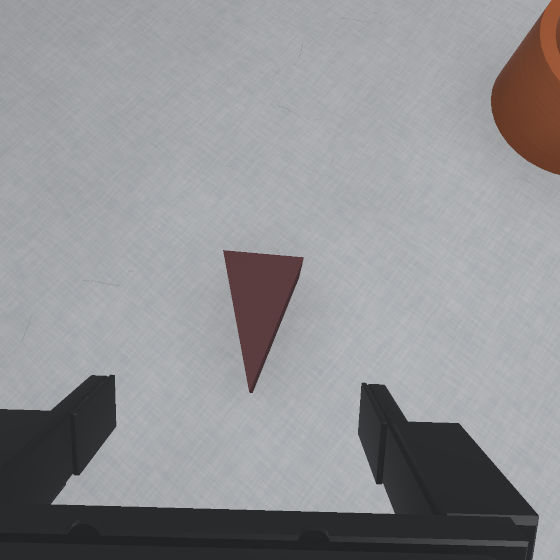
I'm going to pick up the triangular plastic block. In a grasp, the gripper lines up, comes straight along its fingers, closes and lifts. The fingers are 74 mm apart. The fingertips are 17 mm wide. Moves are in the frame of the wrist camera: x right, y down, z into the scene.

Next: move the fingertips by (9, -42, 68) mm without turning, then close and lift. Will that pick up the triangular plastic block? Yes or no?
Yes
